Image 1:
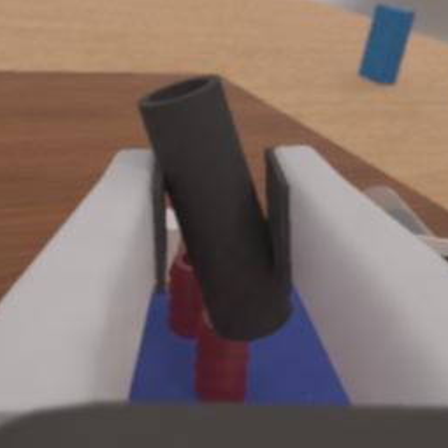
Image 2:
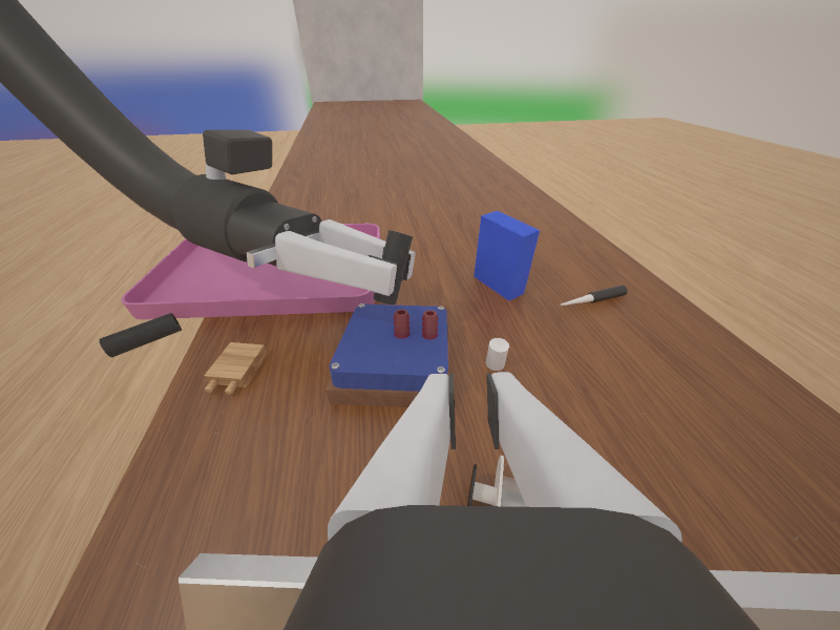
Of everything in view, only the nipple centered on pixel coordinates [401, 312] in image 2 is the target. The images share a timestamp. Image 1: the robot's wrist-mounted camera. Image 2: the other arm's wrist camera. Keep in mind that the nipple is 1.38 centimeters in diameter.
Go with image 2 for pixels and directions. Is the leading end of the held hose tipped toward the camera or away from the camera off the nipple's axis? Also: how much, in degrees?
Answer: 14 degrees toward

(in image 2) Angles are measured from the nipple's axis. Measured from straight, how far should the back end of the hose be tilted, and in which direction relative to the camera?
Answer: 14°, toward the camera

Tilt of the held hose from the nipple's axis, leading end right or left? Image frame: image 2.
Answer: left

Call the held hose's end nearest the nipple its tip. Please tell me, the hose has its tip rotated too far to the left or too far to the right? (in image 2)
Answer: Too far to the left.
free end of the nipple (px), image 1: (223, 317)
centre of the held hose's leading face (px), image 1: (251, 314)
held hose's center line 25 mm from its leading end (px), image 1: (218, 213)
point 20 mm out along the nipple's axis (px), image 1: (227, 247)
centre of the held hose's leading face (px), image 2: (384, 300)
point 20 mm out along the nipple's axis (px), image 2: (400, 290)
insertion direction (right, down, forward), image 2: [-0.01, 0.86, 0.51]
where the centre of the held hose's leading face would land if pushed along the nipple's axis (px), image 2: (385, 312)
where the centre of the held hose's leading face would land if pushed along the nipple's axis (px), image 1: (248, 355)
